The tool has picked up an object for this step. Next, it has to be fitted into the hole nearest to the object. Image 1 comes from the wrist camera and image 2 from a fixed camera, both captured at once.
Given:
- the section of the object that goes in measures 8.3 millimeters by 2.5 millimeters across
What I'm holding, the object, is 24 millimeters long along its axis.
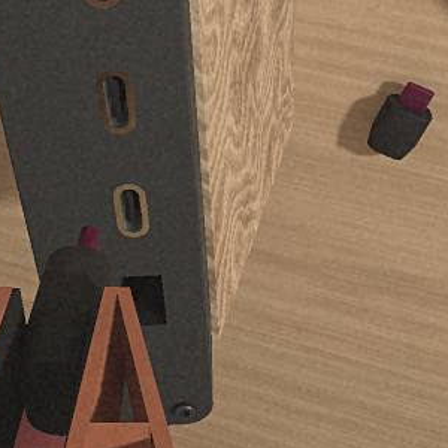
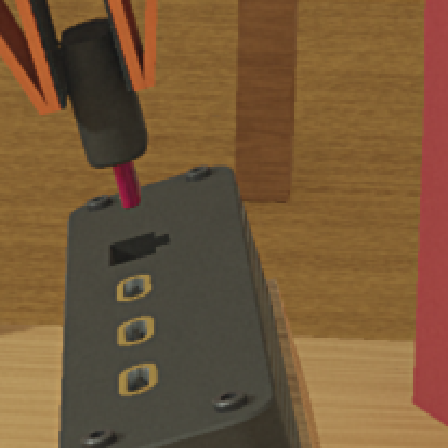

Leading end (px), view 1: (91, 248)
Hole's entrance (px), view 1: (131, 211)
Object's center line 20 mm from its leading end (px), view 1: (63, 368)
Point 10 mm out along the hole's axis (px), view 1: (126, 256)
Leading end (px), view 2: (132, 199)
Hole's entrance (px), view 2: (134, 288)
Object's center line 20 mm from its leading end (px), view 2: (93, 60)
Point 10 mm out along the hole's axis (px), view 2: (113, 222)
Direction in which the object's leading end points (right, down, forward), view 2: [0.26, 0.88, 0.40]
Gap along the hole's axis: 13.8 mm
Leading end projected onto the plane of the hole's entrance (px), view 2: (161, 291)
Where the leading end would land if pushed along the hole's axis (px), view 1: (102, 184)
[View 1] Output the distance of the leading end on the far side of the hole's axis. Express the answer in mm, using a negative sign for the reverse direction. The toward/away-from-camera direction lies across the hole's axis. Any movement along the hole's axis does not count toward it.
-4.6
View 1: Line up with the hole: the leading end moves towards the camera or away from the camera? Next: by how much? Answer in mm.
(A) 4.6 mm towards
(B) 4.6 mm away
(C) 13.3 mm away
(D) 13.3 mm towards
B
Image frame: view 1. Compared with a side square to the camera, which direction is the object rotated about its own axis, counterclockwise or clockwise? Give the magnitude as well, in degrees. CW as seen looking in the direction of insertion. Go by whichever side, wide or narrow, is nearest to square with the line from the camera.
Counterclockwise, 15 degrees
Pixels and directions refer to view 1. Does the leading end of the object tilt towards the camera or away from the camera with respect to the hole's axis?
Away
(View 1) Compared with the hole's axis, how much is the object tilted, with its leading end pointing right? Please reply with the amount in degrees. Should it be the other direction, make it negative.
+2
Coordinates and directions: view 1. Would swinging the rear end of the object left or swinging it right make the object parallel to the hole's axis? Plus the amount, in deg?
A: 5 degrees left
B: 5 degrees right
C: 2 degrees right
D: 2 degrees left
C
